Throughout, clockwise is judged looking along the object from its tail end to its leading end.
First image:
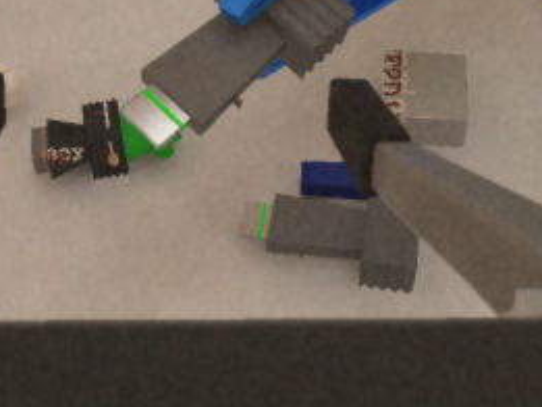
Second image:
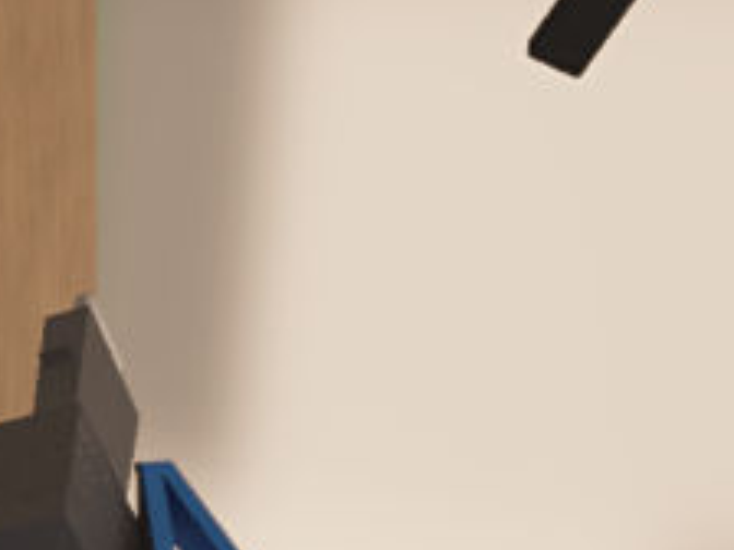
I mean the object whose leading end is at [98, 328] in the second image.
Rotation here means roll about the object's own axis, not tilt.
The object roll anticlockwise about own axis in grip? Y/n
Yes

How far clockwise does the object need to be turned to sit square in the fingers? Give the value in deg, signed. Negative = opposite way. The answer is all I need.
19.4
